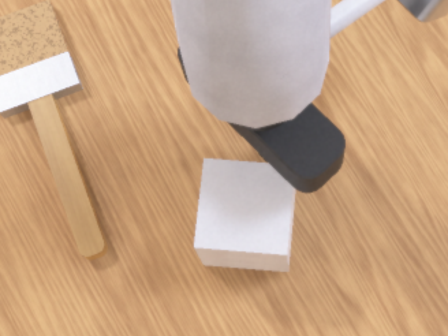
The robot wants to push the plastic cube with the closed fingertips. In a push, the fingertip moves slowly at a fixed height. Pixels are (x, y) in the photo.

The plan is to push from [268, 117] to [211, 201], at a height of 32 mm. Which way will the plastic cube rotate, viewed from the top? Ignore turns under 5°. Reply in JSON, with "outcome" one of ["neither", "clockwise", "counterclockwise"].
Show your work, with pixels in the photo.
In the photo, it goes mostly down.
The center of mass is at [247, 217].
The push's line passes left of the center of mass.
Pushing down, left of the center of mass, turns it counterclockwise.
Answer: {"outcome": "counterclockwise"}
